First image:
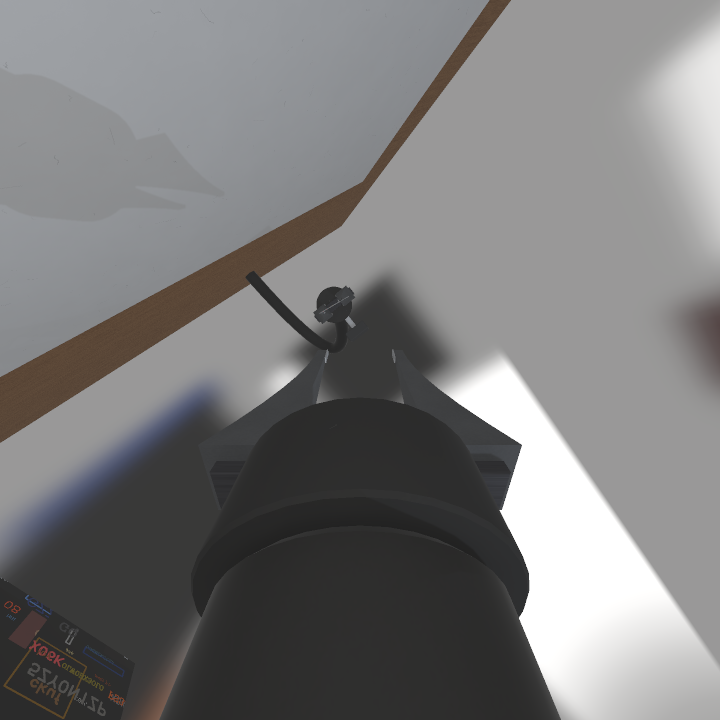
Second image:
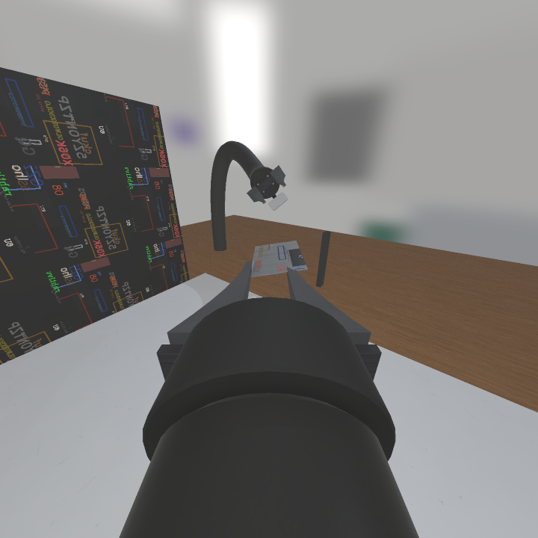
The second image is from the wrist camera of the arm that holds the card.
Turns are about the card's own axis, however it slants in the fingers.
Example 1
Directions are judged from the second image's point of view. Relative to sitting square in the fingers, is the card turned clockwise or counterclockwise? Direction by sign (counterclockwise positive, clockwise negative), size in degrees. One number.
9
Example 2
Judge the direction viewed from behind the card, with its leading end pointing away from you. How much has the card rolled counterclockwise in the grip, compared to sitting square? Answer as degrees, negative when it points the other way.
9
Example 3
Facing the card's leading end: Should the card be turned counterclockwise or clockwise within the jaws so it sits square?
Counterclockwise
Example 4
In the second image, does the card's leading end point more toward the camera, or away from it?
Away
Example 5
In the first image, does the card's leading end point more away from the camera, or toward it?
Toward
